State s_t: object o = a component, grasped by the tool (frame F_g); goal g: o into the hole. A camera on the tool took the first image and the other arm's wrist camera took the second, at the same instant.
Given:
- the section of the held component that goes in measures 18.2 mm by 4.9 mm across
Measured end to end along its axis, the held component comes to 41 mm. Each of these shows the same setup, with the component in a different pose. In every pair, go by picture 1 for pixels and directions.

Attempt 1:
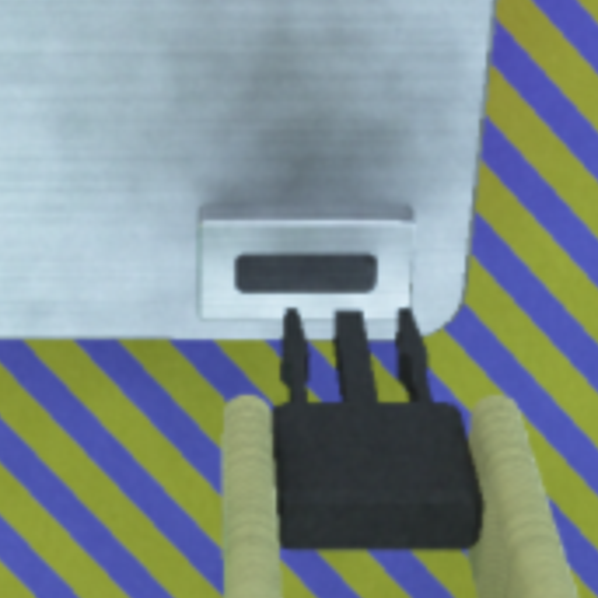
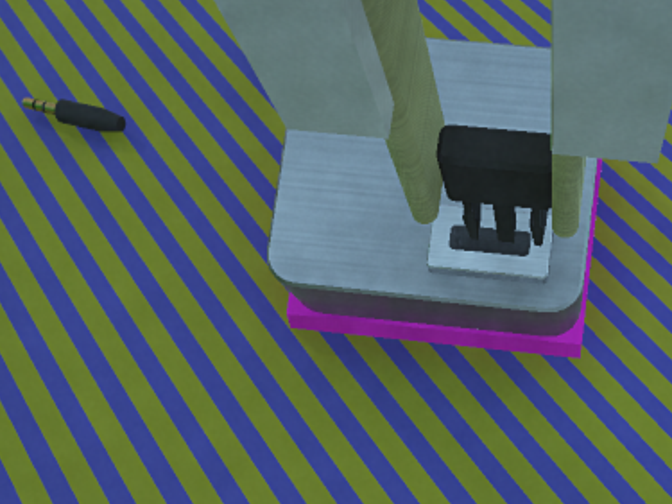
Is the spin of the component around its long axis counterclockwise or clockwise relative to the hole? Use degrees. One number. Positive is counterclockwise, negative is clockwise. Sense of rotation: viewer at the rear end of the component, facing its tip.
0
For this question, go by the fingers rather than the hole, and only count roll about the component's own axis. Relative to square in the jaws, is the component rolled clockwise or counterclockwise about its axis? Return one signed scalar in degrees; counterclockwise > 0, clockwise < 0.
0
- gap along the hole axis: 10 mm

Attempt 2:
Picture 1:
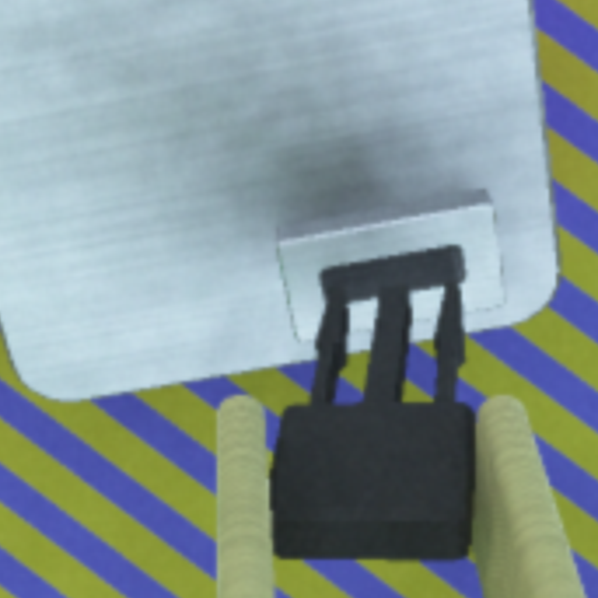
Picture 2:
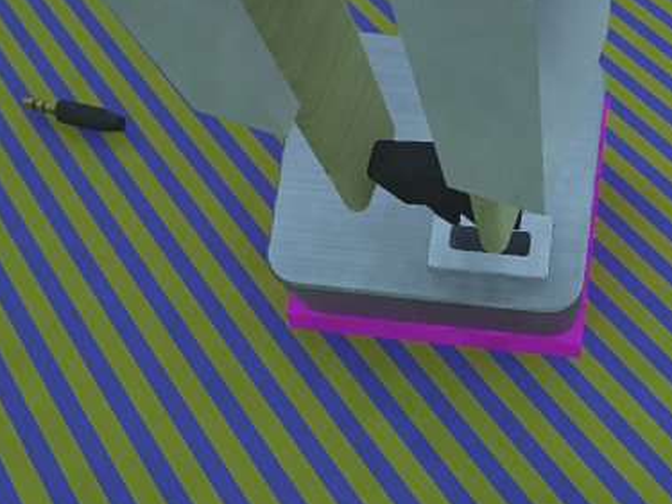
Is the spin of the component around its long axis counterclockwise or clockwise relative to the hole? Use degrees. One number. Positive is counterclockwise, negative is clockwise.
-2
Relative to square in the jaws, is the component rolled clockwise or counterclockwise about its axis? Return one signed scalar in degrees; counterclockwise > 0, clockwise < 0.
11
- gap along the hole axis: 10 mm
